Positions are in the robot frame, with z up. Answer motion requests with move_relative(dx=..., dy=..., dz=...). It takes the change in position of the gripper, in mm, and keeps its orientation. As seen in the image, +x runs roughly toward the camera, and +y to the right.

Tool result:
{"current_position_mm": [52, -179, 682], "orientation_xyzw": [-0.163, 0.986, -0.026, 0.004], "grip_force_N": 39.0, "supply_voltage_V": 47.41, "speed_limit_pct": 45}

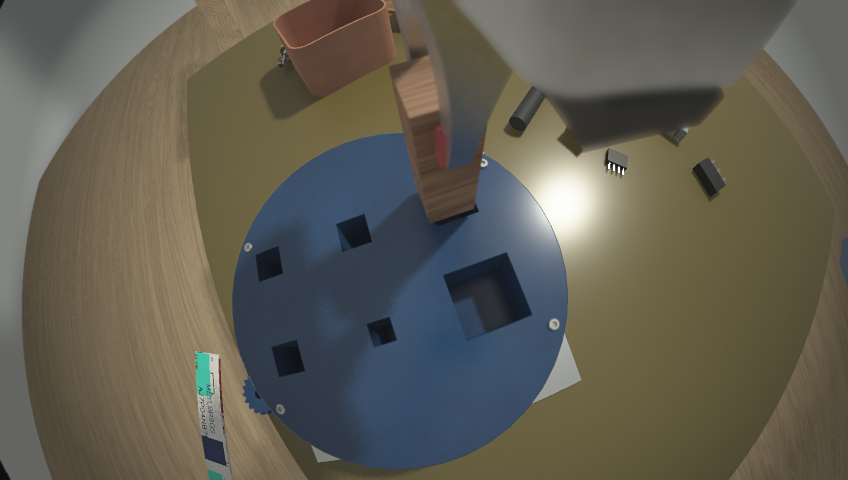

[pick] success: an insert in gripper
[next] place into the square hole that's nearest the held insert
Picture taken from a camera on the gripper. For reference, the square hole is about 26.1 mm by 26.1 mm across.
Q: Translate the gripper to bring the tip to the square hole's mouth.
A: move_relative(dx=-1, dy=3, dz=-7)
